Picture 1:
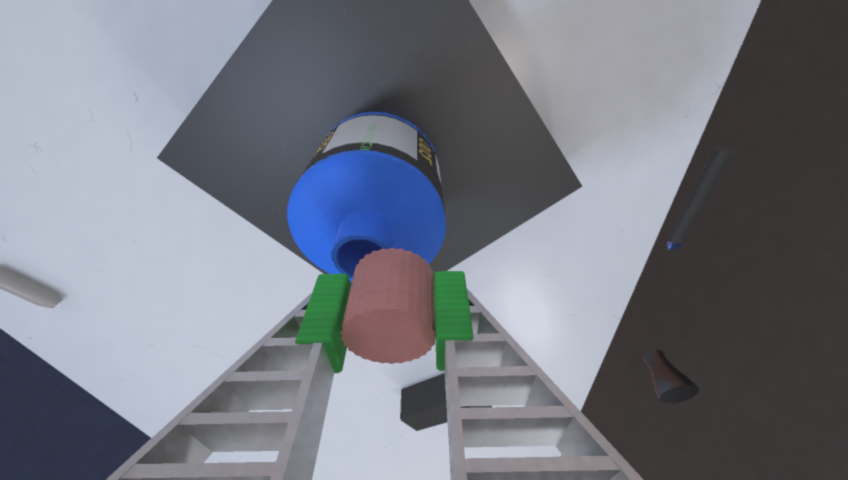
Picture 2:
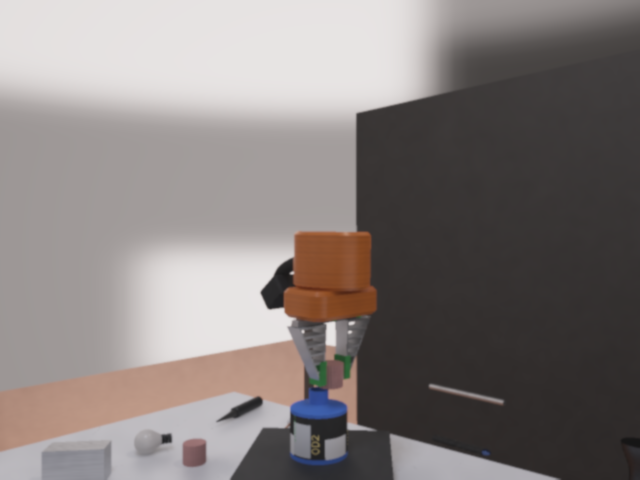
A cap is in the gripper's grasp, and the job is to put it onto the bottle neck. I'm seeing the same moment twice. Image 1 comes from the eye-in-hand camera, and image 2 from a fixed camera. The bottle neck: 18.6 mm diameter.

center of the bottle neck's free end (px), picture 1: (361, 259)
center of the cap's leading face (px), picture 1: (394, 277)
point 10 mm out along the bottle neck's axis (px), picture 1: (357, 282)
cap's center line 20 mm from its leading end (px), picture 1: (389, 333)
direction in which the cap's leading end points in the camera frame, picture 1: [-0.01, -0.63, 0.78]
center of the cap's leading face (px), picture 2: (330, 385)
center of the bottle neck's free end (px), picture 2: (318, 389)
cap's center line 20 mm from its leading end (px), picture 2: (330, 364)
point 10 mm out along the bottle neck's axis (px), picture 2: (318, 378)
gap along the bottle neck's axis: 3 mm
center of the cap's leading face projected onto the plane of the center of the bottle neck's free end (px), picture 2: (330, 388)
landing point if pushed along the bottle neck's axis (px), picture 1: (394, 272)
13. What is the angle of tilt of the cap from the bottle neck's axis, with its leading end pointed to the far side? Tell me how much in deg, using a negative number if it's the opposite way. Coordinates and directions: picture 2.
+2.4
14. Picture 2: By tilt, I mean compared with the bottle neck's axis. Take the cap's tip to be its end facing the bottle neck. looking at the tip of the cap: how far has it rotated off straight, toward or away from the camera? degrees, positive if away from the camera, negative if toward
+2.4°
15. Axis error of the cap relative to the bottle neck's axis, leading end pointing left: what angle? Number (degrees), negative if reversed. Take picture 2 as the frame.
+0.9
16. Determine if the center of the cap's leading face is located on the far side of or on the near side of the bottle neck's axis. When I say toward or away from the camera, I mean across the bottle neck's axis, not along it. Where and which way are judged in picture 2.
far side
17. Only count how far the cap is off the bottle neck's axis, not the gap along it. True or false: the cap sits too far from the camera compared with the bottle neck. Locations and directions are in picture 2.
True
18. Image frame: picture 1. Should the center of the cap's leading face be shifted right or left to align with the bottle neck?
left
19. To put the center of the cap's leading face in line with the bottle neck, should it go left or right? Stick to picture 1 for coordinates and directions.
left
